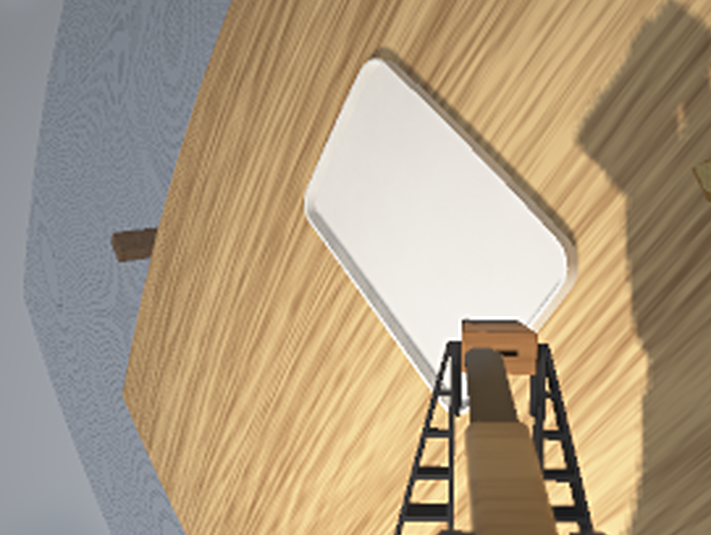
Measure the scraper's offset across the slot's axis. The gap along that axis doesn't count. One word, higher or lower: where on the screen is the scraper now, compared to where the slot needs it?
higher
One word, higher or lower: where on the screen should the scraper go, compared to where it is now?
lower
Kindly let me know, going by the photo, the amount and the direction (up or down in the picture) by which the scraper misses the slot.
Up, 2.8 mm
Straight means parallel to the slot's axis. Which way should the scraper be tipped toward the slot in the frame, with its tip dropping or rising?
dropping
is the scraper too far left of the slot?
yes
